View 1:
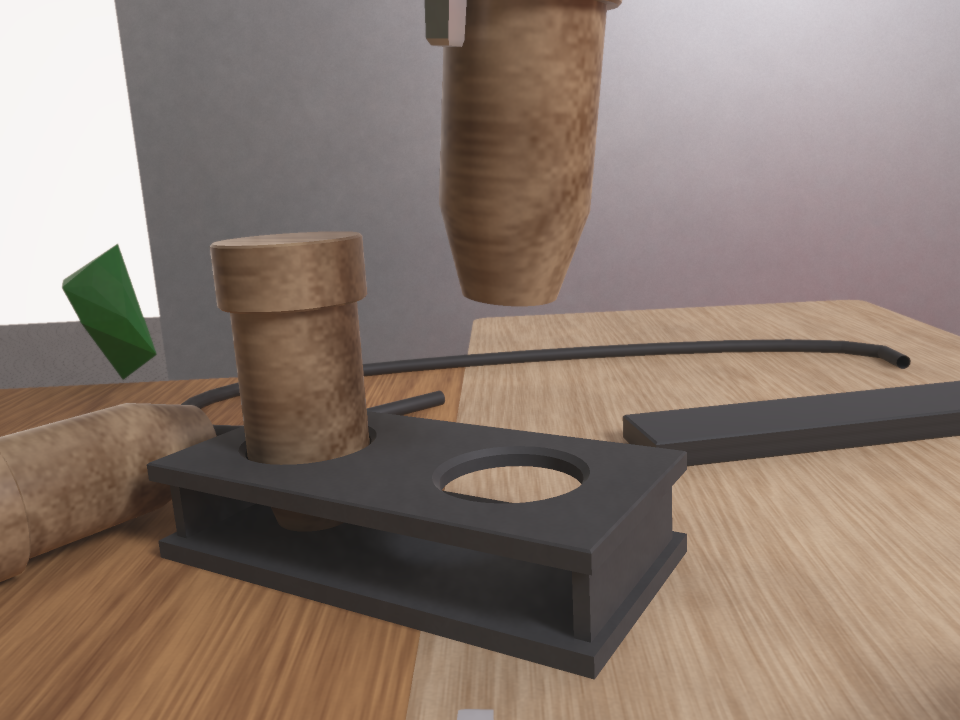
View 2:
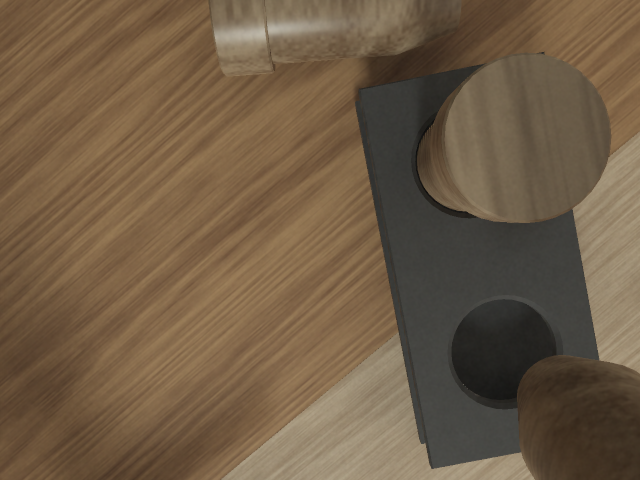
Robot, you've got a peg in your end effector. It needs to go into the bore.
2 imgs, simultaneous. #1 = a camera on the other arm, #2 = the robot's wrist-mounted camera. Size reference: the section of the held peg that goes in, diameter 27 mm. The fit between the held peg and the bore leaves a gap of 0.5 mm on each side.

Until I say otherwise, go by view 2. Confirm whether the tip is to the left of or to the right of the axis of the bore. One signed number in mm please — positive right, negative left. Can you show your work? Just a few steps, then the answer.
Tip at (559, 395), bore at (505, 352)
Gap along the axis ≈ 34.6 mm
Pushed straight in, it lands at (508, 356)
Its miss has a component of 3.6 px right
Scale that way ≈ 3.8 px/mm
Offset = 3.6 / 3.8 = 0.9 mm
Answer: 0.9
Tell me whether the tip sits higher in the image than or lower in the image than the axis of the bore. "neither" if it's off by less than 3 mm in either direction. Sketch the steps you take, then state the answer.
Tip at (559, 395), bore at (505, 352)
Gap along the axis ≈ 34.6 mm
Pushed straight in, it lands at (508, 356)
Its miss has a component of 3.7 px toward the bottom of the picture
Scale that way ≈ 3.75 px/mm
Offset = 3.7 / 3.75 = 1.0 mm
Answer: neither
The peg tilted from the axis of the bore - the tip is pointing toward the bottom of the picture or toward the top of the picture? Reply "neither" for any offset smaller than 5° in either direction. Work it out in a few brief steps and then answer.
Tip at (559, 395)
20 mm back along its center line: (603, 442)
If it were straight, that would be at (603, 429)
The difference has a component of 14.1 px toward the bottom of the picture
At about 5.65 px/mm, that's 14.1 / 5.65 = 2.5 mm
Its tail end leans asin(2.5 / 20) = 7° that way, so its tip points toward the top of the picture
Answer: up
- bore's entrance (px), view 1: (510, 472)
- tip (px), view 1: (509, 294)
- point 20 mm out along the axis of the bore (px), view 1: (505, 372)
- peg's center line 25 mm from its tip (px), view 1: (517, 155)
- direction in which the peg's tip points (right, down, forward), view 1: [-0.04, 0.95, 0.30]
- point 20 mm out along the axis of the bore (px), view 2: (530, 372)
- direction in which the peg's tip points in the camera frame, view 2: [0.00, -0.17, 0.99]
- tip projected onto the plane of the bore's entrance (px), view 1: (517, 471)
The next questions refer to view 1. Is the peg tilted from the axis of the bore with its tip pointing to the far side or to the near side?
far side
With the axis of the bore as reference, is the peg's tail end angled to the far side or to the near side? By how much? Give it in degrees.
4° to the near side
